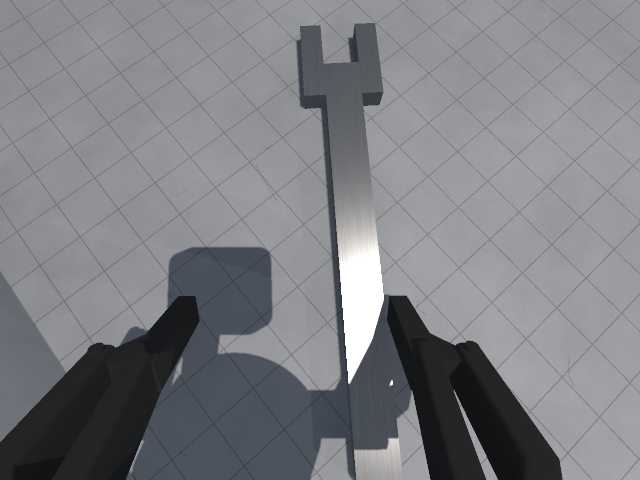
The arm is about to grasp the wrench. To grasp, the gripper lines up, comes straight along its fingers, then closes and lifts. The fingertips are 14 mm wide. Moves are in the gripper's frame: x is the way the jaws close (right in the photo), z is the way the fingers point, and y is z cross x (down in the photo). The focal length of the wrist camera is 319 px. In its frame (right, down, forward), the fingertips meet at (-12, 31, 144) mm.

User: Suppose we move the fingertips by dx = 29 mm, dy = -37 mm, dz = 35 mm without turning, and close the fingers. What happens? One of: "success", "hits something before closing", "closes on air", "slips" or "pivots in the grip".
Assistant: success

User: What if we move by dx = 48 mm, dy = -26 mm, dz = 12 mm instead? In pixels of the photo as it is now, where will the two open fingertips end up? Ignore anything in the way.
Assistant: (303, 245) and (491, 245)
